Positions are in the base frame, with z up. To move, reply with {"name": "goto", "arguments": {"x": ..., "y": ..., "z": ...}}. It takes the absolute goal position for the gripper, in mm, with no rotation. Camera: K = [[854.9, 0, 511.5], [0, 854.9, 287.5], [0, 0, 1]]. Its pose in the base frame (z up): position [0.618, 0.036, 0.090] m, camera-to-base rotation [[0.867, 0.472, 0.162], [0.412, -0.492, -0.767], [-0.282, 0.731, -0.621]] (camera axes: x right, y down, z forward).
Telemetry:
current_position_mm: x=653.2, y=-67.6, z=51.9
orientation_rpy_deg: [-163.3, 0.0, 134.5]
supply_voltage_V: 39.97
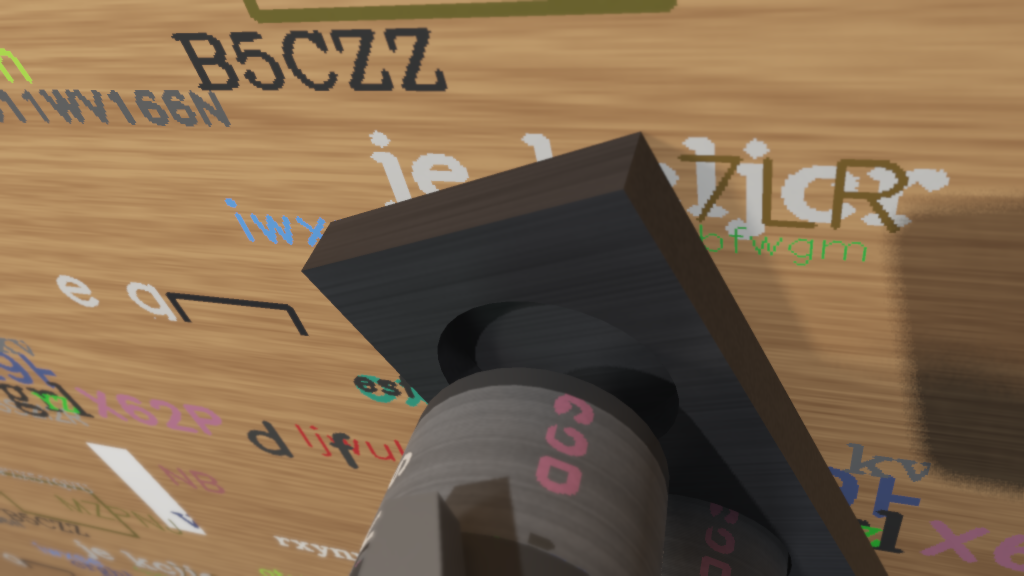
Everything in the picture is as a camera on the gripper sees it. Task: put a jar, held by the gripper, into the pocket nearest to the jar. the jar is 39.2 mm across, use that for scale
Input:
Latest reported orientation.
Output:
[-163.3, 0.0, 134.5]
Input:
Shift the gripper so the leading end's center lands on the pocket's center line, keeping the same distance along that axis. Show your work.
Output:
Now at x=653.2, y=-67.6, z=51.9
Move by x=-1.1, y=-1.2, z=0.0
x: 653.2 - 1.1 = 652.1
y: -67.6 - 1.2 = -68.8
z: 51.9 + 0.0 = 51.9
Answer: {"name": "goto", "arguments": {"x": 652.1, "y": -68.8, "z": 51.9}}
